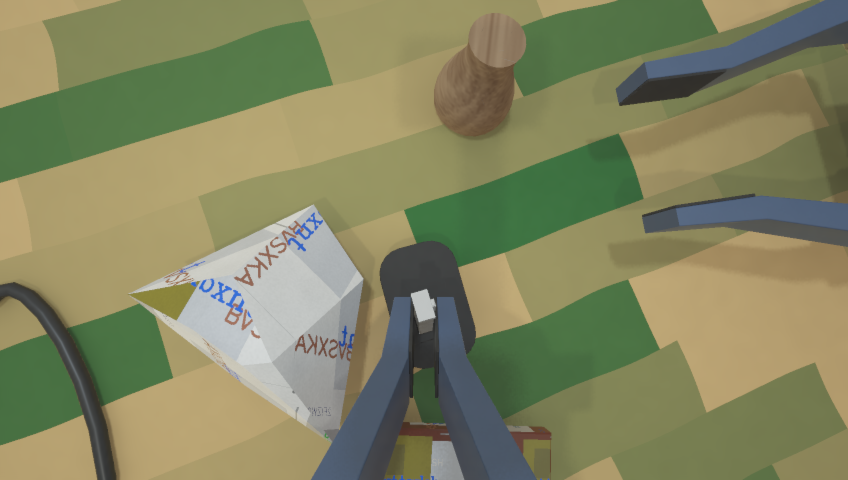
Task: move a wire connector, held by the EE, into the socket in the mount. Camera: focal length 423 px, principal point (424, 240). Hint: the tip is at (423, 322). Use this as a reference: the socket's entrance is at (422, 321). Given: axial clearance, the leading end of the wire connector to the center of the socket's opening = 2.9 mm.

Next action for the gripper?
Swing the wire connector's back end 5.4 degrees to the right and 13.7 degrees toward the bottom of the picture, pivoting on its tip. Then slide it straight in.

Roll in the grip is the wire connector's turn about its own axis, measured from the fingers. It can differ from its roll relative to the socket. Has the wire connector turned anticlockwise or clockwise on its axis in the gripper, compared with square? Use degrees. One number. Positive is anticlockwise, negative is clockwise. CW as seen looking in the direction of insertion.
16.4
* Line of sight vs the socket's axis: 6.2 degrees
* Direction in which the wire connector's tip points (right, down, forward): [0.00, 0.37, 0.93]
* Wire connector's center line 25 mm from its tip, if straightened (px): (430, 326)
